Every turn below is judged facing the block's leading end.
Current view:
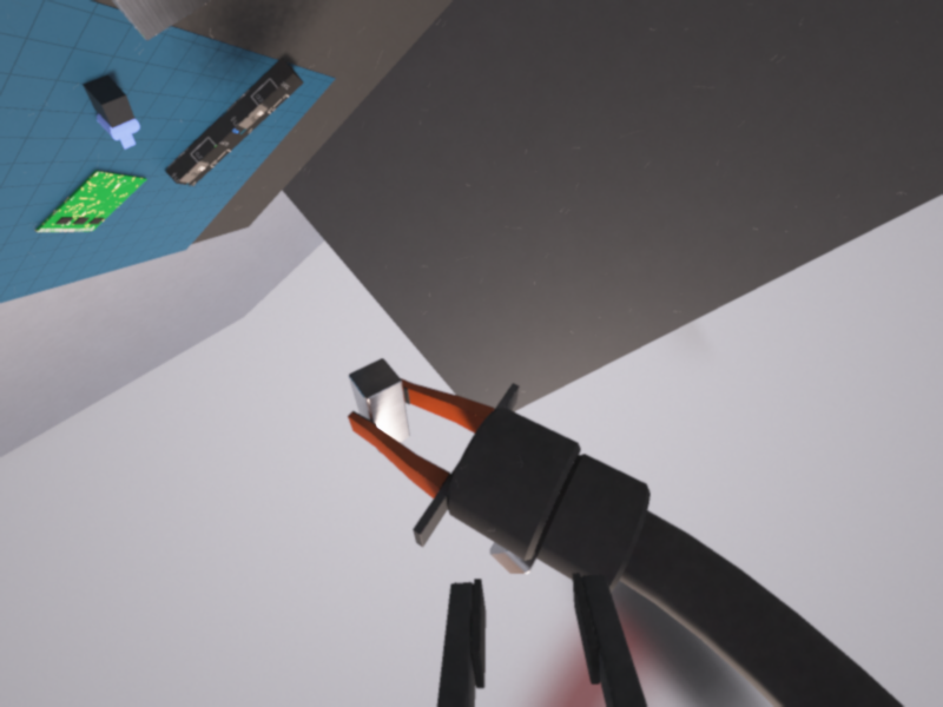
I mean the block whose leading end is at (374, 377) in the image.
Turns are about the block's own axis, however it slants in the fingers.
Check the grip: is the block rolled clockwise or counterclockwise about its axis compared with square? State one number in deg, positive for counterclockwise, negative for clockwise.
-22

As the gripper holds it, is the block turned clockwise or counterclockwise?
clockwise
